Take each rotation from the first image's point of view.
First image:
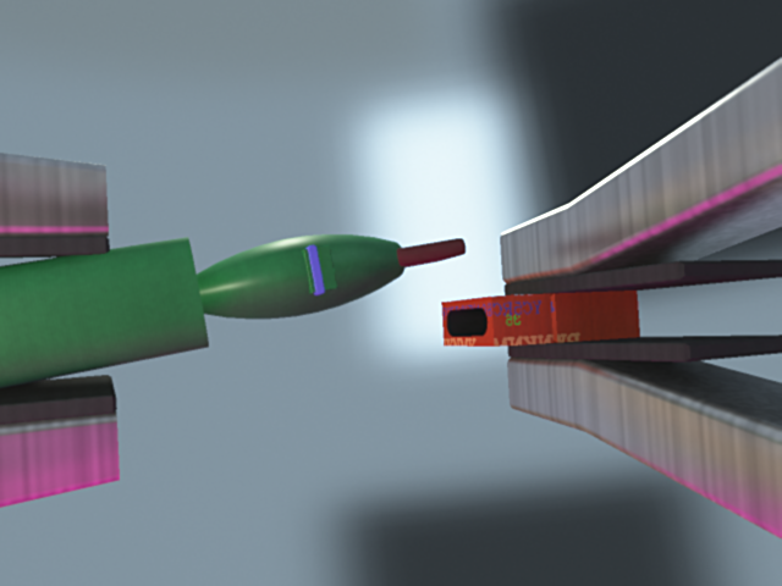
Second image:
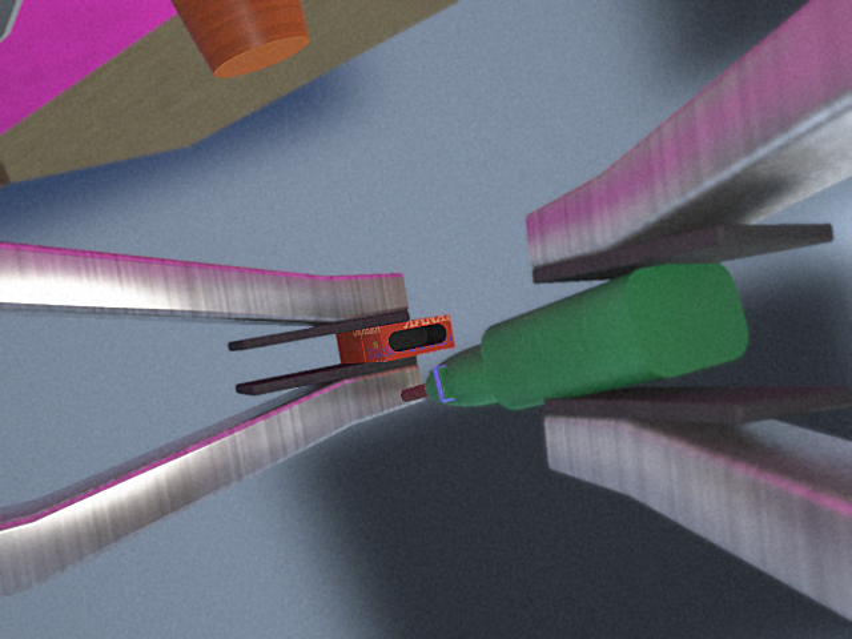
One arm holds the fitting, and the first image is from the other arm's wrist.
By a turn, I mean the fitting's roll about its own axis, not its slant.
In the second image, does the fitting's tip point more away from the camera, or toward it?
Away
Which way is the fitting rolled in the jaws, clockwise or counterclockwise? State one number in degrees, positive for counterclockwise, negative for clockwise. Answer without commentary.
+5
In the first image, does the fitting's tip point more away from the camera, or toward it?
Away
